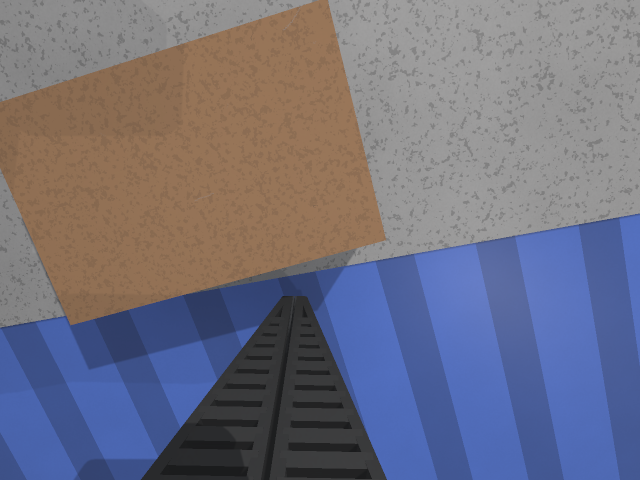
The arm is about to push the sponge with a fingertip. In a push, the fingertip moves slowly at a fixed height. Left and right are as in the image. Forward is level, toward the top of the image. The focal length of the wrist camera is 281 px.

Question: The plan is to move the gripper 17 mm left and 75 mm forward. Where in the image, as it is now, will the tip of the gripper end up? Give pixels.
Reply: (245, 110)

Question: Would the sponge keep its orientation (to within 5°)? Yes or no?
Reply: No

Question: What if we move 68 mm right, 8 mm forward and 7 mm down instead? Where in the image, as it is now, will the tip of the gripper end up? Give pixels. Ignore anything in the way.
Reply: (460, 286)

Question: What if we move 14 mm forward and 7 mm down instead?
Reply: (296, 271)
